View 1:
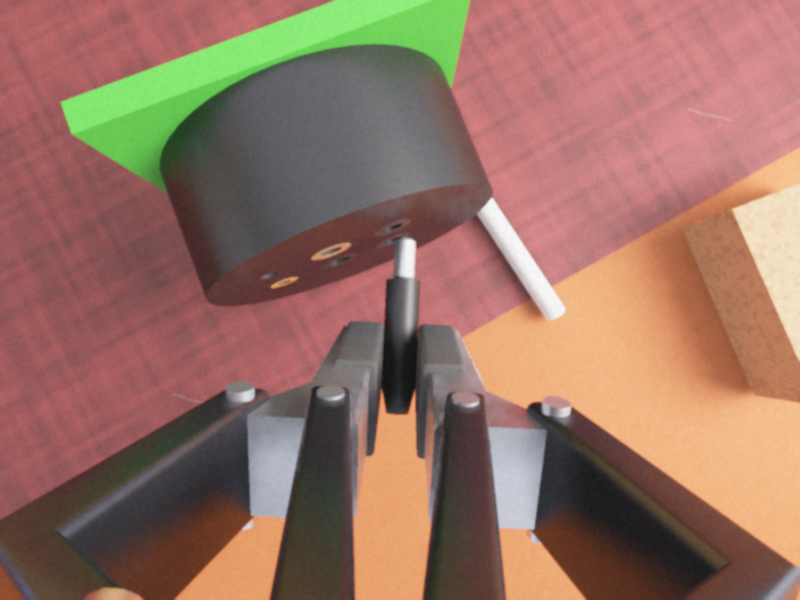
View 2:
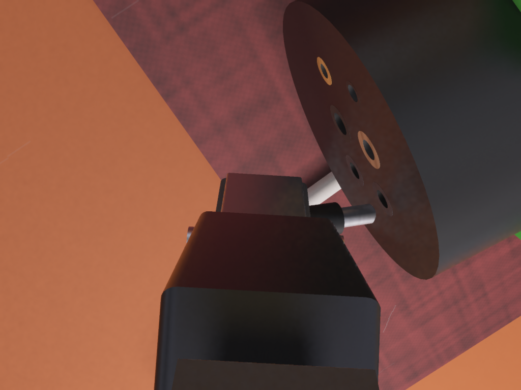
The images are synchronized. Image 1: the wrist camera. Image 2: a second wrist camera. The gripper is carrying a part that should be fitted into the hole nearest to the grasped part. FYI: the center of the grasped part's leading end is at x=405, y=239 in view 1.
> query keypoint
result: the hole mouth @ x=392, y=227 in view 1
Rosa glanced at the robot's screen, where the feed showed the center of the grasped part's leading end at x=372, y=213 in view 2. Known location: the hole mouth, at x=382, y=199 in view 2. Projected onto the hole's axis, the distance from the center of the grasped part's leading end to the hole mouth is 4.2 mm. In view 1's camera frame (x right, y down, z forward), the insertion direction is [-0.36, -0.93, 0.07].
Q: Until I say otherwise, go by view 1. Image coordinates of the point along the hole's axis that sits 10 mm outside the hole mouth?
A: x=406, y=262
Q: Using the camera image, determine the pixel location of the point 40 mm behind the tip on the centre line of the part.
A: x=398, y=393
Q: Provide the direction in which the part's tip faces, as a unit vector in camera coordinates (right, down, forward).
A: [0.05, -0.99, 0.10]
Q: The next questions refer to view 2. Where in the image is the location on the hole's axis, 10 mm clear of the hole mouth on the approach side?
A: x=350, y=215
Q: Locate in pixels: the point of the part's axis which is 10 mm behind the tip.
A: x=340, y=217
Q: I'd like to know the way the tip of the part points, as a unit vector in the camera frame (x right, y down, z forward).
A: [0.94, -0.12, 0.31]
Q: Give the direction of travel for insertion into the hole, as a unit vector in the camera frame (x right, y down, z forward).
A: [0.89, -0.45, 0.07]
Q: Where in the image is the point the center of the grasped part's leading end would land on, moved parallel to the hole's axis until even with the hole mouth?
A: x=385, y=206
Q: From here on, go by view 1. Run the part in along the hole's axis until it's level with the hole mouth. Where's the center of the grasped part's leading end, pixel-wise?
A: x=399, y=224
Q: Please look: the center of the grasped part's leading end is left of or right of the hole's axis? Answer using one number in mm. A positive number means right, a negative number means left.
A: 2.1
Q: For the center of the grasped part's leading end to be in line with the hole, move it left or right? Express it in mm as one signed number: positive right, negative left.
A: -2.1
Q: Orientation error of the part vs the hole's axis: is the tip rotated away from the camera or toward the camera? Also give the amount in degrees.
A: Away, 3.5°
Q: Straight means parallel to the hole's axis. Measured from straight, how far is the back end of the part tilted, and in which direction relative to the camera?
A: 3.5°, toward the camera
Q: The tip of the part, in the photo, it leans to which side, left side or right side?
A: right
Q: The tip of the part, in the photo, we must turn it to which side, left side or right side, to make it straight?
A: left
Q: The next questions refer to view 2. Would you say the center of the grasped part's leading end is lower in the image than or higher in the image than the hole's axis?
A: Lower
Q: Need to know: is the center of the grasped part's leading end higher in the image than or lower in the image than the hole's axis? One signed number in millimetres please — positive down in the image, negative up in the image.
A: 2.2
